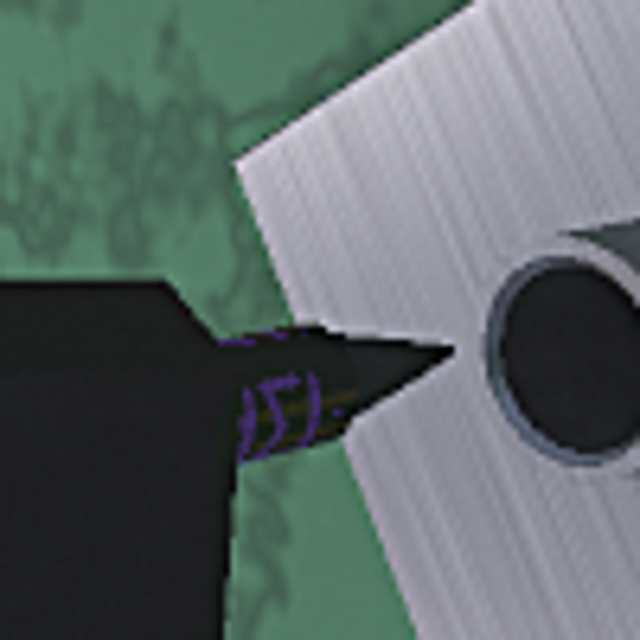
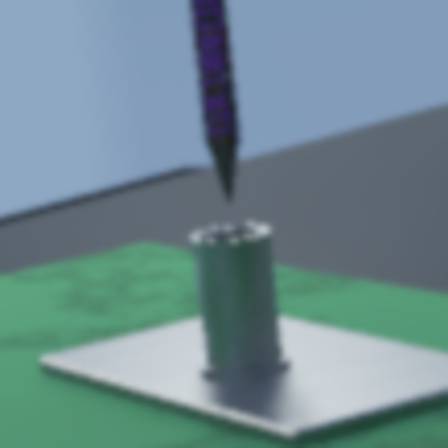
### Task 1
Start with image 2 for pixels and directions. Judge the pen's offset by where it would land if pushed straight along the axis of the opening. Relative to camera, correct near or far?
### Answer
Near
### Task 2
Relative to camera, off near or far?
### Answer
Far
